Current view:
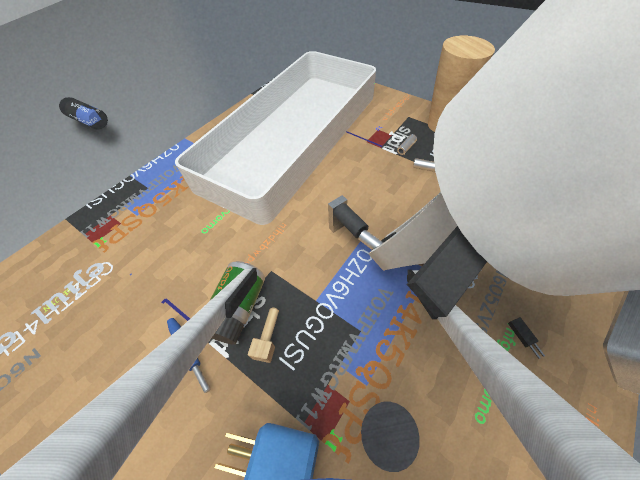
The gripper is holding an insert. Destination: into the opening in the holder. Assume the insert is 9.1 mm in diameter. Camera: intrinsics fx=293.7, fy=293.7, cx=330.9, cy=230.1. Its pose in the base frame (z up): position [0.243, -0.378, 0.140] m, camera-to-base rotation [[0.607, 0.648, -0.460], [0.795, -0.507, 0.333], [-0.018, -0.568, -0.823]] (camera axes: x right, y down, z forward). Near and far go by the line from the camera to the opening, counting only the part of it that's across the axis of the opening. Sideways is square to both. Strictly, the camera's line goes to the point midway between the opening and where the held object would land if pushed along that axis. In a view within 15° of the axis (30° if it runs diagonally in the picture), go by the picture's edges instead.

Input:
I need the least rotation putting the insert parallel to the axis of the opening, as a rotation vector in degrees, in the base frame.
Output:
[0, 0, -9]
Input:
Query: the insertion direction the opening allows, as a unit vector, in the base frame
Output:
[-1.00, 0.00, 0.00]
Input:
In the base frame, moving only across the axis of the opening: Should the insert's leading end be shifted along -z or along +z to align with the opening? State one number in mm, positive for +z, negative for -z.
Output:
1.2
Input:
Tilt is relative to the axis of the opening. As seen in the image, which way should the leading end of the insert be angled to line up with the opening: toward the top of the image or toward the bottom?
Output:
top
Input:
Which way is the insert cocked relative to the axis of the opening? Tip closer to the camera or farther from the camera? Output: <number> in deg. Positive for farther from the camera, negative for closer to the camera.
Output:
-4
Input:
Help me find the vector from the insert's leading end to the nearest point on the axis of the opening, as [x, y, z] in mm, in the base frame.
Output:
[0.0, 1.1, 1.2]
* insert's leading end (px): (362, 234)
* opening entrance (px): (362, 231)
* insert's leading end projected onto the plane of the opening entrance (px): (360, 233)
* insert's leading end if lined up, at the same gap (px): (363, 233)
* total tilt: 9°
